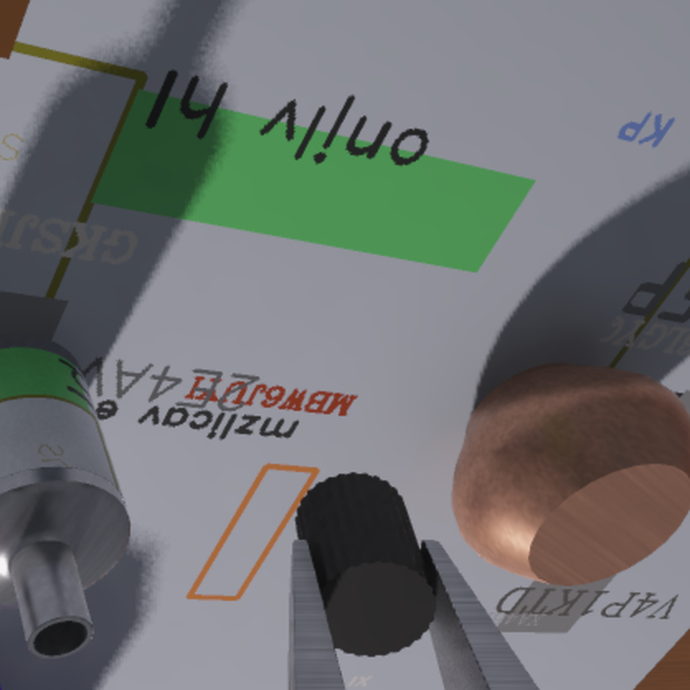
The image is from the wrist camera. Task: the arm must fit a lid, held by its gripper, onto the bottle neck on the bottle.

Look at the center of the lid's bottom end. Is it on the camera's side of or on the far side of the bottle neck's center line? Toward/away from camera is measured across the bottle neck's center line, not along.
camera's side
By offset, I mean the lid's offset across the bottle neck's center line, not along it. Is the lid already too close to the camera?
Yes
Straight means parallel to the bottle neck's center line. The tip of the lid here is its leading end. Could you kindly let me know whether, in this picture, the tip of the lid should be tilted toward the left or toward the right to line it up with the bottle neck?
The tip should be tilted toward the left.
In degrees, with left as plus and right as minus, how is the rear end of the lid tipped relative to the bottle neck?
+10.6°
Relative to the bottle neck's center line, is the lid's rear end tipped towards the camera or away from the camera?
towards
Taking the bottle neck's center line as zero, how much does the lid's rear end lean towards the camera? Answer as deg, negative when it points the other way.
+15.7
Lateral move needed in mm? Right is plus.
-49.1 mm
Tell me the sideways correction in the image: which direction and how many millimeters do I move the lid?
Left, 49.1 mm
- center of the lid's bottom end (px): (350, 517)
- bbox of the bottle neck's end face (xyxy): [27, 617, 93, 659]
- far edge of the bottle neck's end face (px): (69, 655)
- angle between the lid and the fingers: 0.0°
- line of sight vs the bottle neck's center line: 56.3°
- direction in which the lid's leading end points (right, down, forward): [0.00, -0.42, 0.91]
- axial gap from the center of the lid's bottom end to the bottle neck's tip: 2.9 mm
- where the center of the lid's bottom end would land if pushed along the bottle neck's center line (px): (343, 503)
